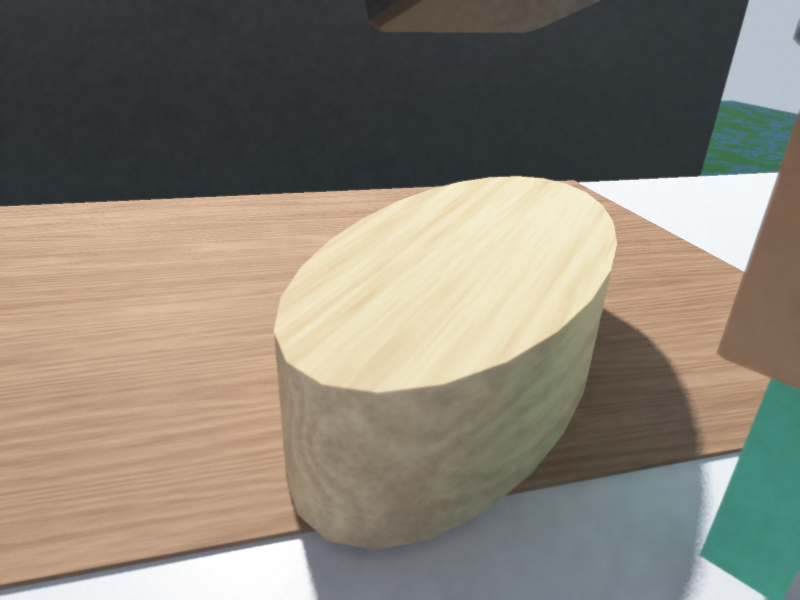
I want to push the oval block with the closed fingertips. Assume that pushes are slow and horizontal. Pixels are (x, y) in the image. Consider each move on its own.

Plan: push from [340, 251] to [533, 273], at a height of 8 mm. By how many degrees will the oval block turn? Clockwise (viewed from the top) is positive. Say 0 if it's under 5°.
27

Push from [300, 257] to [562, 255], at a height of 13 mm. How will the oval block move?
It slides, and turns clockwise by about 25° (seen from above).

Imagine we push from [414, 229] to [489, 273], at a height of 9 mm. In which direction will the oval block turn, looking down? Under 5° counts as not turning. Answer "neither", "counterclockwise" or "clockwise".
clockwise

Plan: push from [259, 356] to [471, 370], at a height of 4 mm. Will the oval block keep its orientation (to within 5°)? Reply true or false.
false

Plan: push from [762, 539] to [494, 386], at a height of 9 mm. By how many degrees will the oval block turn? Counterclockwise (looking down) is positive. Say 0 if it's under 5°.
-11

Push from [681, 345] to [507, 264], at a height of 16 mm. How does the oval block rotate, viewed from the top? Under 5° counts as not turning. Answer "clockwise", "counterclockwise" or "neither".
counterclockwise

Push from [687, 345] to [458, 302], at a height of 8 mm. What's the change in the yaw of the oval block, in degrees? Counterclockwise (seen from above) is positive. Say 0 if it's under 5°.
29
